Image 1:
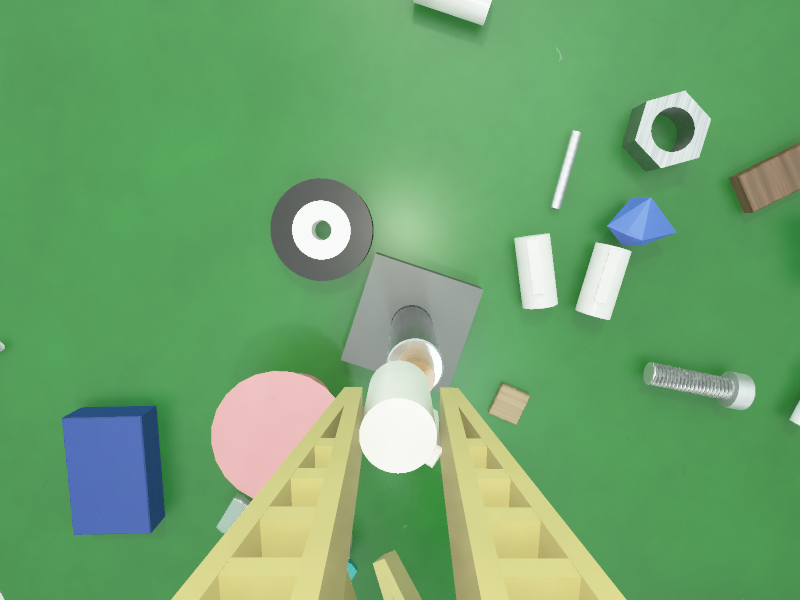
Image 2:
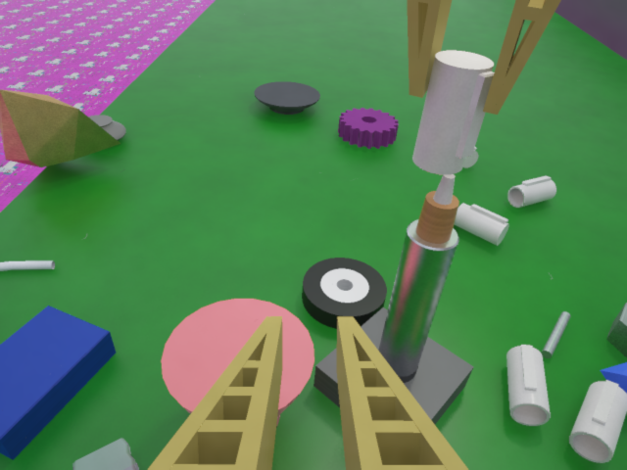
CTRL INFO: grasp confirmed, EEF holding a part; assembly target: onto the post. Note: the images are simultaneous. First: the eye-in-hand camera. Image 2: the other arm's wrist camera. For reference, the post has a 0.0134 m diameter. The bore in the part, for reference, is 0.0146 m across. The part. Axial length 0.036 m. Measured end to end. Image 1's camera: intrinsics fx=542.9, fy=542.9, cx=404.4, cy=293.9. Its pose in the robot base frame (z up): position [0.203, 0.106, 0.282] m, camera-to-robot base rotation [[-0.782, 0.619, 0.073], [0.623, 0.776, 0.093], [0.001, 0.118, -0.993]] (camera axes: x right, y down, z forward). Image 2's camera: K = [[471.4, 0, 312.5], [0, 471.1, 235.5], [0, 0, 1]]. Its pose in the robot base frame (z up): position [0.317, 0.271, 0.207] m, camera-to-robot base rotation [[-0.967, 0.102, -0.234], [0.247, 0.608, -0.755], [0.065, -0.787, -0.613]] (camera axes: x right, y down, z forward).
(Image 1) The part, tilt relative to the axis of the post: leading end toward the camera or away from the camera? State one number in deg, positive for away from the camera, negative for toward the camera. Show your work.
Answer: Leading end at (399, 389)
30 mm back along its center line: (398, 427)
If it were straight, that would be at (397, 427)
The difference has a component of 0.0 px toward the camera
At about 4.09 px/mm, that's 0.0 / 4.09 = 0.0 mm
Its back end leans asin(0.0 / 30) = 0° that way
=> 0

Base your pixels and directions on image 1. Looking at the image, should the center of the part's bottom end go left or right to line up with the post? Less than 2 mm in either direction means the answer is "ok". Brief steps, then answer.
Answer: Leading end at (399, 389), post at (416, 388)
Gap along the axis ≈ 3.4 mm
Pushed straight on, it lands at (399, 386)
Its miss has a component of 17.3 px left
Scale that way ≈ 3.37 px/mm
Offset = 17.3 / 3.37 = 5.1 mm
=> Right

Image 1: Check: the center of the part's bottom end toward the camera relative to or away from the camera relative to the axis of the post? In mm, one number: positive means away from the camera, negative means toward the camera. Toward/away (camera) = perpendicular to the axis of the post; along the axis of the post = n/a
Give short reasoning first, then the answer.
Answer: Image 1: leading end at (399, 389), post at (416, 388)
Image 2: leading end at (437, 162), post at (449, 175)
Let g be the gap along the axis, d the offset away from image 1's camera, and s the offset to the right in image 1
s ≈ -5.1 mm
In image 1 it looks -0.1 mm out along the axis: 0.29 g + 0.96 d + 0.05 s = -0.1
In image 2 it looks 3.5 mm out along the axis: 0.88 g - 0.47 d - 0.02 s = 3.5
Solving: g = 3.4 mm, d = -0.9 mm
=> -0.9
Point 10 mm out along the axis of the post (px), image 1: (417, 399)
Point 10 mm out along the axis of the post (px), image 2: (456, 150)
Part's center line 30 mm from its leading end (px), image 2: (459, 77)
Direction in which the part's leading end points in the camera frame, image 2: [-0.07, 0.79, 0.61]
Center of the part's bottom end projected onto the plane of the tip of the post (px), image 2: (435, 170)
